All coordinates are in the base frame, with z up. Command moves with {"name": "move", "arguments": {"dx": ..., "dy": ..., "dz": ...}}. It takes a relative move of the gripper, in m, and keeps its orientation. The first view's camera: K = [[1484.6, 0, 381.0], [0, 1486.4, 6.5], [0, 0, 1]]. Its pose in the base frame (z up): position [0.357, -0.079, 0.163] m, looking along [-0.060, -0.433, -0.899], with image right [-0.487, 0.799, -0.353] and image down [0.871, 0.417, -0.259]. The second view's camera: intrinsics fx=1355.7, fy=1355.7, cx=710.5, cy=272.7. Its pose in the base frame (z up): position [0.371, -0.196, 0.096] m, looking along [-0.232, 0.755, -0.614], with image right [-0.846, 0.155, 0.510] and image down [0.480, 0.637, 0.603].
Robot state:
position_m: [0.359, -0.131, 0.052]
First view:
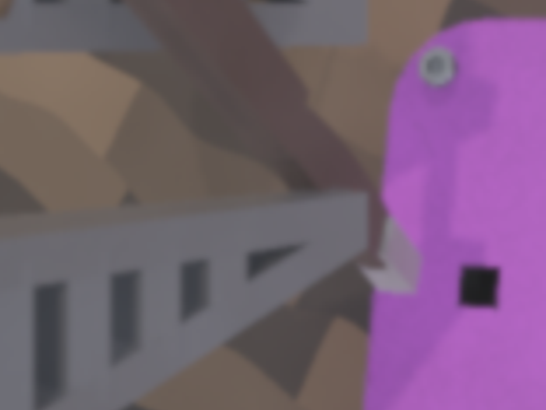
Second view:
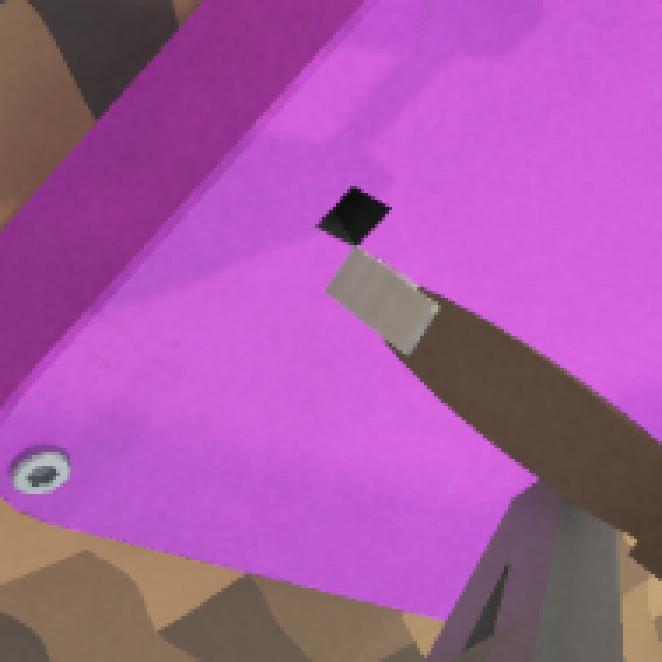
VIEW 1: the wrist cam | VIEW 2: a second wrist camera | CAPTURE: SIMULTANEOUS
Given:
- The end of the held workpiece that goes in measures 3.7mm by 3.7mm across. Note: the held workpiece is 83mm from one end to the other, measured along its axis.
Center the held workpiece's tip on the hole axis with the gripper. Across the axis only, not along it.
{"name": "move", "arguments": {"dx": -0.002, "dy": 0.004, "dz": 0.000}}
